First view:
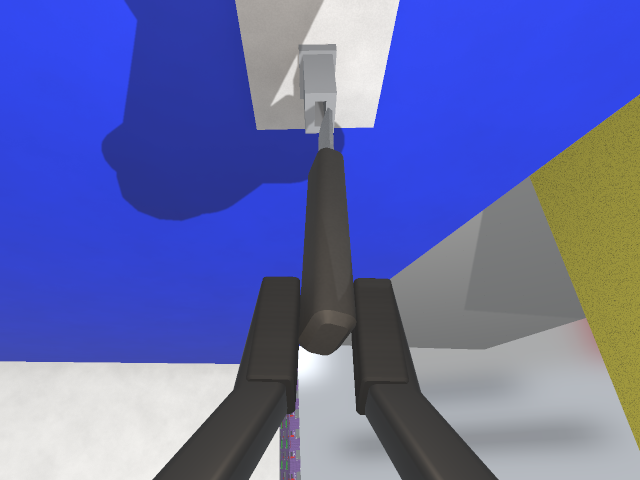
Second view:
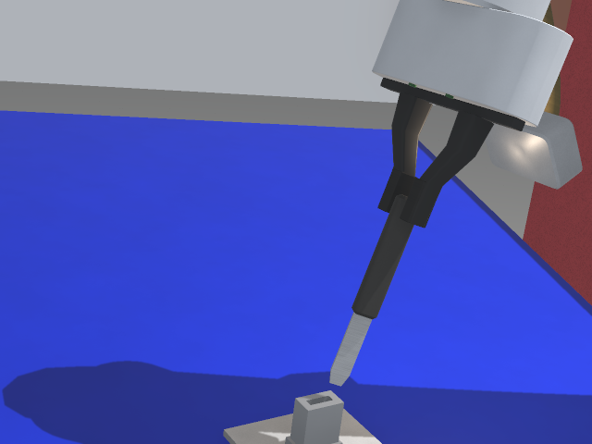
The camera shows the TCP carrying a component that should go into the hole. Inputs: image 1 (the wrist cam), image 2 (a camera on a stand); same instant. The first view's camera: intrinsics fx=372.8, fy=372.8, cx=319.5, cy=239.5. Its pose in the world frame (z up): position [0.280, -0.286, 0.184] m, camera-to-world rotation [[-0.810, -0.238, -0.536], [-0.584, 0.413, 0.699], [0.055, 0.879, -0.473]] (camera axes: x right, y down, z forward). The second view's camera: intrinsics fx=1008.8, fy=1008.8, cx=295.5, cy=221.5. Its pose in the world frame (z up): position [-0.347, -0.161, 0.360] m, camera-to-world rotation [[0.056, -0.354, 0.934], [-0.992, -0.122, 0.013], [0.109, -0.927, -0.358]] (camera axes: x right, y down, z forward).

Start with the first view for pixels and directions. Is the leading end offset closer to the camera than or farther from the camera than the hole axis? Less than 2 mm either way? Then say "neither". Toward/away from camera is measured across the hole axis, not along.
closer
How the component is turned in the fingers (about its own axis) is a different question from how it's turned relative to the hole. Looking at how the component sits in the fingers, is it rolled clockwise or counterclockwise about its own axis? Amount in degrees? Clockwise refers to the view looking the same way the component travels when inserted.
clockwise, 20°
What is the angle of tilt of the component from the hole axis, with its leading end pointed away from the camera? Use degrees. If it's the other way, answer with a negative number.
21
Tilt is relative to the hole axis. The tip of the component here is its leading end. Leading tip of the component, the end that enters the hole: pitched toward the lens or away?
Away
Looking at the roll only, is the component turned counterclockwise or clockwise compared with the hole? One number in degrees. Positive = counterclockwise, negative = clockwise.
-20
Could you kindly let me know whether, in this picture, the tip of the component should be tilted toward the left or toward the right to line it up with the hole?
The tip should be tilted toward the left.
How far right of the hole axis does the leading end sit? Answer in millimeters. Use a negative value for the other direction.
2.5
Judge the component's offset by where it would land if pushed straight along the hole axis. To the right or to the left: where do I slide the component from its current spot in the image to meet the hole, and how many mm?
To the left, 2.5 mm
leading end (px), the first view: (325, 115)
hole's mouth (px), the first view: (320, 114)
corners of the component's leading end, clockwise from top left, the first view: (327, 107), (329, 108), (323, 123), (321, 122)
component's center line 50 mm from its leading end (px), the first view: (325, 170)
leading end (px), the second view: (335, 384)
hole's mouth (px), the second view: (319, 400)
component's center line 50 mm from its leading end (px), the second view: (365, 309)
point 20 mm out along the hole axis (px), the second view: (323, 371)
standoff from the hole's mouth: 10.3 mm
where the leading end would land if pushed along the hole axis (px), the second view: (333, 398)
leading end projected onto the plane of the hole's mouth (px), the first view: (324, 100)
